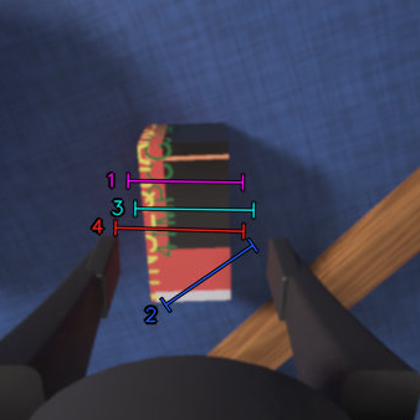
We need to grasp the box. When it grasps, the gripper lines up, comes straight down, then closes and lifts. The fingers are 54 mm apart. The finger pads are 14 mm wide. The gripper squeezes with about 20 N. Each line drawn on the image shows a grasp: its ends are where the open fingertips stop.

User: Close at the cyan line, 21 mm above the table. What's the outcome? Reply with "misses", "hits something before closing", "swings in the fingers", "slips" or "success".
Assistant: success
